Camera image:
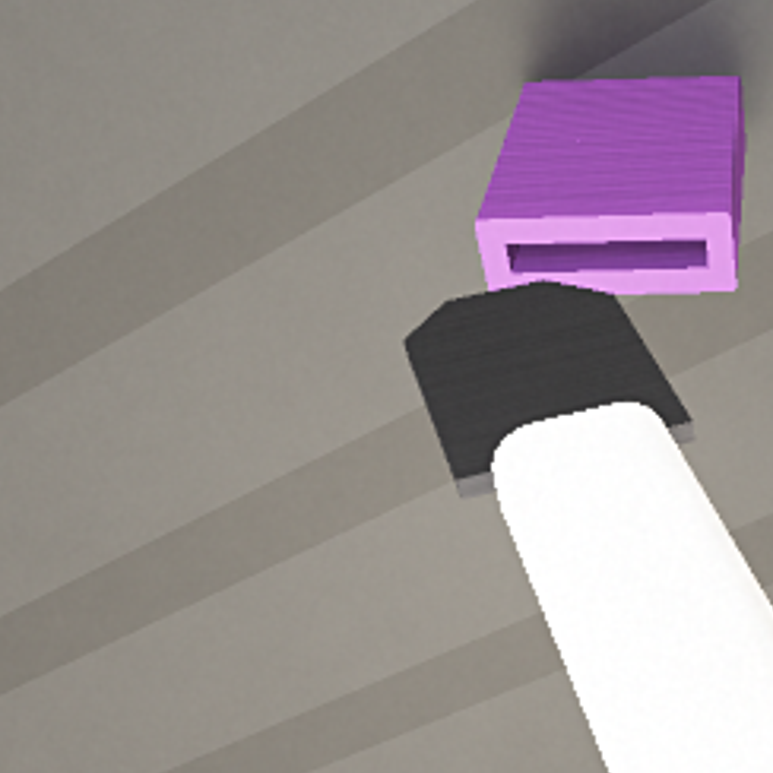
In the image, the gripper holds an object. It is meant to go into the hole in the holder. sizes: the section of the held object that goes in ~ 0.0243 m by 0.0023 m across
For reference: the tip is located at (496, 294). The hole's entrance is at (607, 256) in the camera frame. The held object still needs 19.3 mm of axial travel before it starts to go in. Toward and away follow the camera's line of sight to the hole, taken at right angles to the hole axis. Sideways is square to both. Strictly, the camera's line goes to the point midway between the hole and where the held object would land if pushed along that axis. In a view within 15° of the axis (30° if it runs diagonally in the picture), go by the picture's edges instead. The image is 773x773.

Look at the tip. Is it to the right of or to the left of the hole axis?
Left
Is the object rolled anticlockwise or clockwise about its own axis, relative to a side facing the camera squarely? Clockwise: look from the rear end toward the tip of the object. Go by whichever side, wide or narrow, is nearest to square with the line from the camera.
Clockwise
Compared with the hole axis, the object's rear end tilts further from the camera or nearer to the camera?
Nearer
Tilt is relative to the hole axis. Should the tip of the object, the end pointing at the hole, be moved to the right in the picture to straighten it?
Yes
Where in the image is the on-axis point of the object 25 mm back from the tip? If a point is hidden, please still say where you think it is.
(549, 400)
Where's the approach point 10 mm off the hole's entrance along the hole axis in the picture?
(600, 294)
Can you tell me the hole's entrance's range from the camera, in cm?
19.1 cm
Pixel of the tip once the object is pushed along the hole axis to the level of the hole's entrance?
(519, 218)
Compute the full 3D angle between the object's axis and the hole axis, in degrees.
22
